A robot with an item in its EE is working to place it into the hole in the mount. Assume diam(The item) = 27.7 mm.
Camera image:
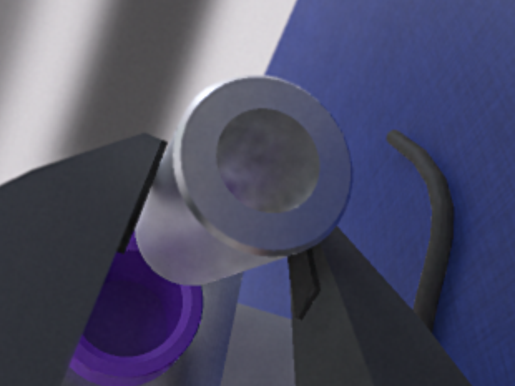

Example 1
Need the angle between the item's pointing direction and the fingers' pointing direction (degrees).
44.0°

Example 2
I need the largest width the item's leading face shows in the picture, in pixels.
114 px

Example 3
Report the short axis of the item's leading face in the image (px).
110 px

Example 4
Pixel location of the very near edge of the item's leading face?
(168, 280)

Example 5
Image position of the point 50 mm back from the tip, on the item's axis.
(257, 169)

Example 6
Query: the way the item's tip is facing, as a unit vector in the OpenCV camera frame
[-0.29, 0.31, 0.91]

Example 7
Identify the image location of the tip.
(192, 227)

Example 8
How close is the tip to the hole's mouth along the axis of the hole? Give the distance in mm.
20.5 mm

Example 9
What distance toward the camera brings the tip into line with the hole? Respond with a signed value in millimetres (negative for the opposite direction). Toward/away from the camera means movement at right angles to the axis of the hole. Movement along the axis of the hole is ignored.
14.8

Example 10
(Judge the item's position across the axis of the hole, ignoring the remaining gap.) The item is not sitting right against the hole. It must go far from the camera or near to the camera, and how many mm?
Near to the camera, by 14.8 mm.

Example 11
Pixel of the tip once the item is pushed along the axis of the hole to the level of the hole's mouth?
(177, 258)

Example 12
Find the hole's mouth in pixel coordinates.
(130, 298)

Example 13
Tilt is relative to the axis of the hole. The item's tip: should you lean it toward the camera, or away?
toward

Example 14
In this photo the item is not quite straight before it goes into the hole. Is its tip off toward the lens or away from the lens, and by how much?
Away from the lens, 14.1°

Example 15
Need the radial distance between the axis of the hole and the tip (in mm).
16.4 mm
